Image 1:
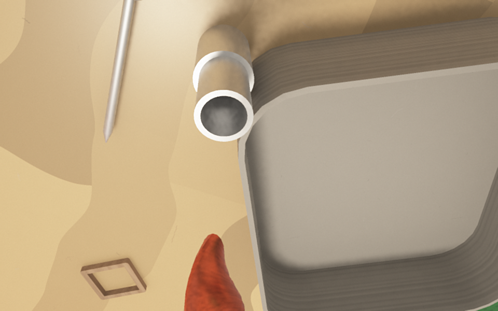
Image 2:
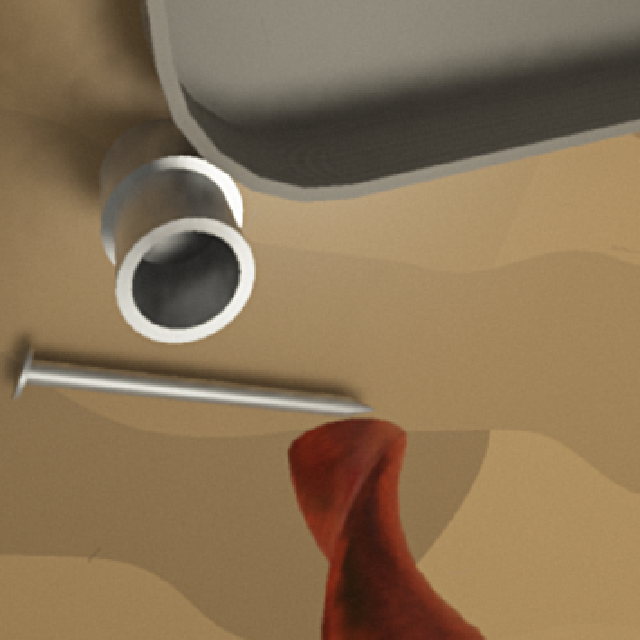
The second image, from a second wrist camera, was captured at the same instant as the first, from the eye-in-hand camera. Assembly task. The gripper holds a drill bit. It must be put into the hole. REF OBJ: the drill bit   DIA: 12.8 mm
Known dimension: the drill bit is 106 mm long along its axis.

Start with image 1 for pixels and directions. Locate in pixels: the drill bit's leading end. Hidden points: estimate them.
(212, 253)
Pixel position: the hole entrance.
(223, 116)
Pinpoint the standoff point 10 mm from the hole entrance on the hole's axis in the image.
(224, 133)
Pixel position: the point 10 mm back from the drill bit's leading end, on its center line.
(213, 284)
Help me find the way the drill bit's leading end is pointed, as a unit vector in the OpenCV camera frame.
[-0.10, -0.50, 0.86]
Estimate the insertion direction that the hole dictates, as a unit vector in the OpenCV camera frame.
[-0.06, -0.59, 0.80]
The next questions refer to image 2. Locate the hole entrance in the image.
(187, 280)
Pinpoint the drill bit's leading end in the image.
(346, 443)
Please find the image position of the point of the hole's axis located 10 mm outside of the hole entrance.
(194, 307)
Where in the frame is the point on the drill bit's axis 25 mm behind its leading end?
(388, 596)
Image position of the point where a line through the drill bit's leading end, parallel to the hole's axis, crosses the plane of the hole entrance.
(275, 287)
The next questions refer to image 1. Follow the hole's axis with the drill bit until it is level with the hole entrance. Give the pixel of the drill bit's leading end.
(215, 149)
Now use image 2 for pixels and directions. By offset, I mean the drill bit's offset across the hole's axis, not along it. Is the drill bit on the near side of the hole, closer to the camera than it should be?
No
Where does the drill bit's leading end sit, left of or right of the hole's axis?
Right
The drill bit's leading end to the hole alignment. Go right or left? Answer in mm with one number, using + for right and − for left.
-11
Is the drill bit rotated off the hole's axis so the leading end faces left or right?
Right
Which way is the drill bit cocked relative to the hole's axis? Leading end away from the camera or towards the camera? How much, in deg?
Away, 4°
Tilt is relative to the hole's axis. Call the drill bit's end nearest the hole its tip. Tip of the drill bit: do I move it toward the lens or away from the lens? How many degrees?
Toward the lens, 4°
